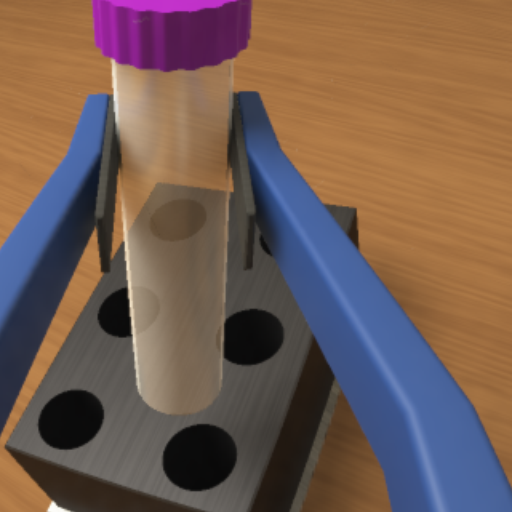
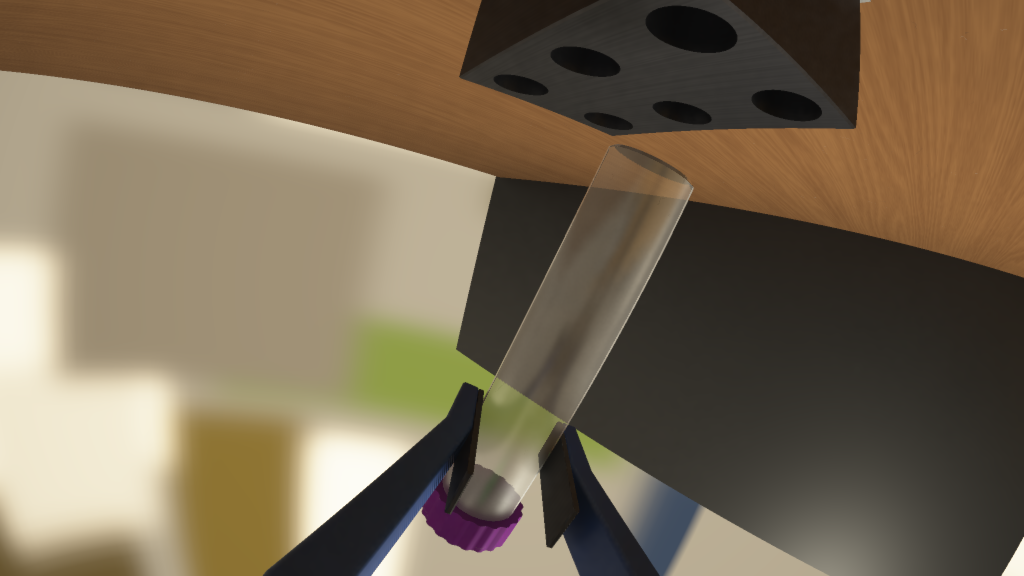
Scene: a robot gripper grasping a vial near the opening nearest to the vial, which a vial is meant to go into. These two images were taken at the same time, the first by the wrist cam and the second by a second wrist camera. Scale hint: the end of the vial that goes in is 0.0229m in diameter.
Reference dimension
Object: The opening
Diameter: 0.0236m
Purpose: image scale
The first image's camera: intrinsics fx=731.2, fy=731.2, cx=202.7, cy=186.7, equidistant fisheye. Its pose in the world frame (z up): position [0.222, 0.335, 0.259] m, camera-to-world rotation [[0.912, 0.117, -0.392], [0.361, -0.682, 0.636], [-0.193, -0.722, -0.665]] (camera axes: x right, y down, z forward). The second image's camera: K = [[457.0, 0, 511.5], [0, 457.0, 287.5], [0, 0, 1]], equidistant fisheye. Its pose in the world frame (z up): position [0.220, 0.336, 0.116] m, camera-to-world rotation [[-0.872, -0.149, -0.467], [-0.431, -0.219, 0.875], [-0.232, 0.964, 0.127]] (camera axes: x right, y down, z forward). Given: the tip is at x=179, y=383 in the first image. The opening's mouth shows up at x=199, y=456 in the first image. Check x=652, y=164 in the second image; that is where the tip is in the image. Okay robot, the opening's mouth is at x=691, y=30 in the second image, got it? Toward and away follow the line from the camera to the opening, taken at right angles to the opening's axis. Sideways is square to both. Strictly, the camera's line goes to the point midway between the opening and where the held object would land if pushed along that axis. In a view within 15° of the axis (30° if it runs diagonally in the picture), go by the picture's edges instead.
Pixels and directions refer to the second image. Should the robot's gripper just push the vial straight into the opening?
Not yet. Tilt the vial's tail end 13 degrees to the right, pivoting on its tip. Shift the vial 3.3 mm to the right and 3.8 mm nearer to the camera. Then guide it straight in.
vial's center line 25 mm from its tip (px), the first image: x=177, y=321
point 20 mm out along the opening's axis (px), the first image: x=185, y=426
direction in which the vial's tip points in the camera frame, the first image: [-0.01, 0.80, 0.60]
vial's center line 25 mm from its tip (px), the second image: x=607, y=256
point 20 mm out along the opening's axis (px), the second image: x=679, y=101
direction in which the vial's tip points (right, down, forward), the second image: [0.43, -0.88, -0.20]
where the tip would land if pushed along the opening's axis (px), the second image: x=677, y=34
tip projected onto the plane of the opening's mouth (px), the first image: x=204, y=443
